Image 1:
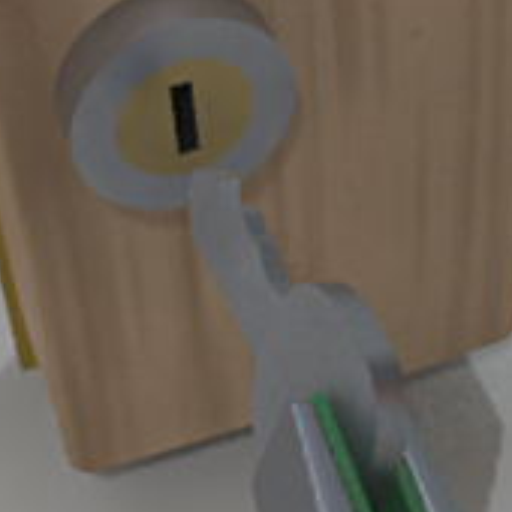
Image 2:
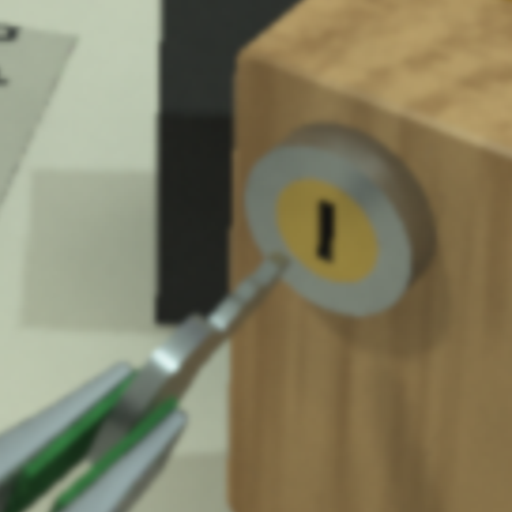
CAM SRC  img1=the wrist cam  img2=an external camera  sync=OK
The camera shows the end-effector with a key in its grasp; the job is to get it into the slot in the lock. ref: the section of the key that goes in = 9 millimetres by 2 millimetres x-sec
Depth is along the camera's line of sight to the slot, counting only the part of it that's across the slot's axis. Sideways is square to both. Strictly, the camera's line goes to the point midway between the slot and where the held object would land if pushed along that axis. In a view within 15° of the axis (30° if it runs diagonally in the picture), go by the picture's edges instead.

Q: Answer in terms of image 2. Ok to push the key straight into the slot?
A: Not yet. Tilt the key's back end 2 degrees toward the top of the picture, pivoting on its tip. Twist it 21 degrees anticlockwise, as seen from its back end. Shift the key 1.0 mm toward the bottom of the picture and 0.7 mm nearer to the camera. Then guide it straight in.
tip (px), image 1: [201, 178]
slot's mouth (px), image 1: [184, 118]
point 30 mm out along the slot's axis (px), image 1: [288, 332]
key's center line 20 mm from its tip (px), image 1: [279, 323]
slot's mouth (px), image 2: [326, 231]
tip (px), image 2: [281, 262]
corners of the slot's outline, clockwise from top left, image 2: [319, 197], [335, 204], [333, 264], [316, 257]
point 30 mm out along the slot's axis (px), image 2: [196, 354]
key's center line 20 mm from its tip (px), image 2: [199, 347]
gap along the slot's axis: 8.8 mm
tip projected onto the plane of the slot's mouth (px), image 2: [317, 227]
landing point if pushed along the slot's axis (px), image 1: [173, 121]
